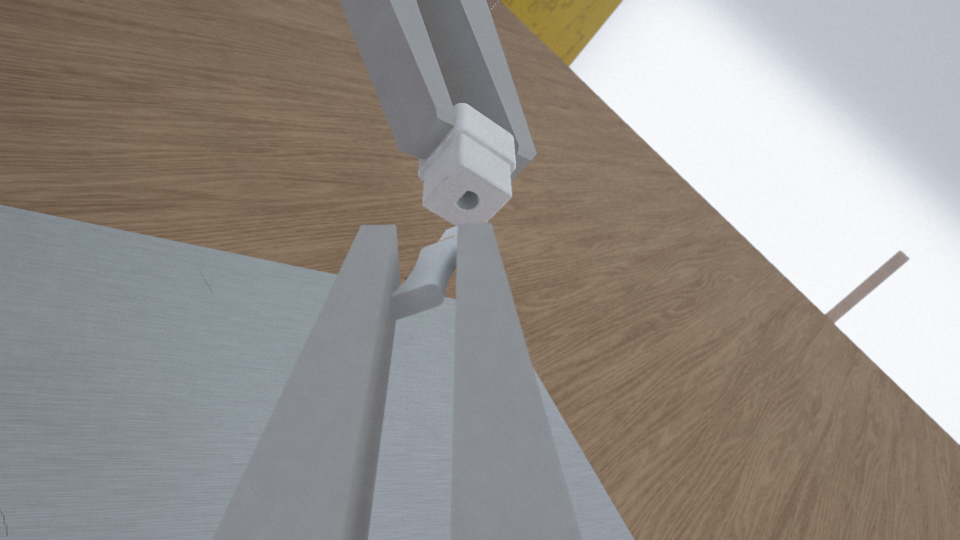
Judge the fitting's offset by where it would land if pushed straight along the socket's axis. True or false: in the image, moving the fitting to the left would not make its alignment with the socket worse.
False
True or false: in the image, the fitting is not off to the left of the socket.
False
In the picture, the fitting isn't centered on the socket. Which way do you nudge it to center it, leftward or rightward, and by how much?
Rightward, 2.1 mm
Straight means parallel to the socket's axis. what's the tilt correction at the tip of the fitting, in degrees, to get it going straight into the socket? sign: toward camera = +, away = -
+19°
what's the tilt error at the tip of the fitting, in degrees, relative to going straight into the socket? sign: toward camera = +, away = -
-19°
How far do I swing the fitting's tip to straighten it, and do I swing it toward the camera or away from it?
19°, toward the camera
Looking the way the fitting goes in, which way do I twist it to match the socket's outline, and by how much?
Counterclockwise, 26°
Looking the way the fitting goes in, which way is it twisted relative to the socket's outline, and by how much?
Clockwise, 26°
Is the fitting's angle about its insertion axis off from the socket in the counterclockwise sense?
No.
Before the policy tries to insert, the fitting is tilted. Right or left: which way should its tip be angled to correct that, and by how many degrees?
Left, 11 degrees
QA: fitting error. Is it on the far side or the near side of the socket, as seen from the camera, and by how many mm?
Near side, 1.5 mm
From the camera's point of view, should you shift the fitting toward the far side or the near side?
The far side
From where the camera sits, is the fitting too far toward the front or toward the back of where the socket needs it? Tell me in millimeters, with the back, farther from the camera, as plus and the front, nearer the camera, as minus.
-1.5 mm
